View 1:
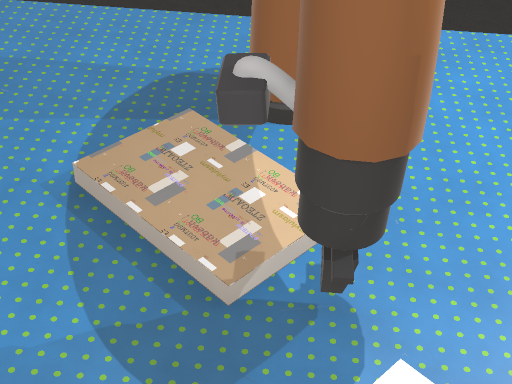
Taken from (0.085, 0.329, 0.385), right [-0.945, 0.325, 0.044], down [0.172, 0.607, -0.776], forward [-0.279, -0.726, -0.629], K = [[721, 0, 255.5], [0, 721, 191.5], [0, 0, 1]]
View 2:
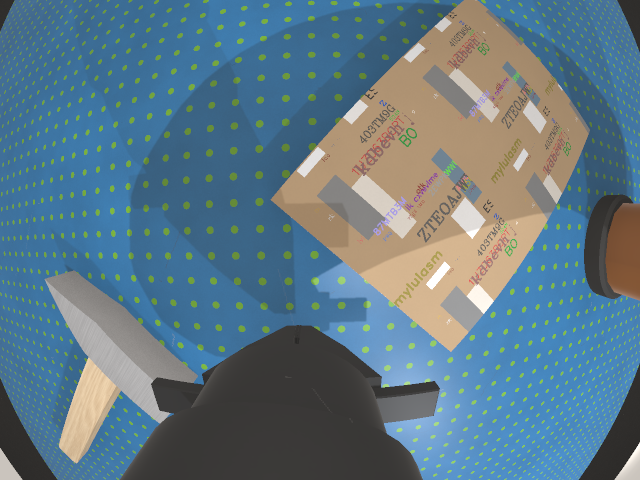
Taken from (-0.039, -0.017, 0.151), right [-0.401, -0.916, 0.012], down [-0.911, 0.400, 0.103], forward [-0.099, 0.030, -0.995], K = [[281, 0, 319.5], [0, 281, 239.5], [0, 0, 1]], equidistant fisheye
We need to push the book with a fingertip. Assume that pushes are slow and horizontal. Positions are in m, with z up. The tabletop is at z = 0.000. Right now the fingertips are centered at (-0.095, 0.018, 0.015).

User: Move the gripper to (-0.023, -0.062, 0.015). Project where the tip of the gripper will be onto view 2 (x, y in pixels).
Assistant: (387, 147)

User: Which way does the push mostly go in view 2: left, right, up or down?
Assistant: up

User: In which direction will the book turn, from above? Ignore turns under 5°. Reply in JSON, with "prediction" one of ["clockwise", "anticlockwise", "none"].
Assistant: {"prediction": "clockwise"}

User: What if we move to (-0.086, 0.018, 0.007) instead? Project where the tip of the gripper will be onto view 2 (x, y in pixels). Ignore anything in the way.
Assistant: (293, 316)
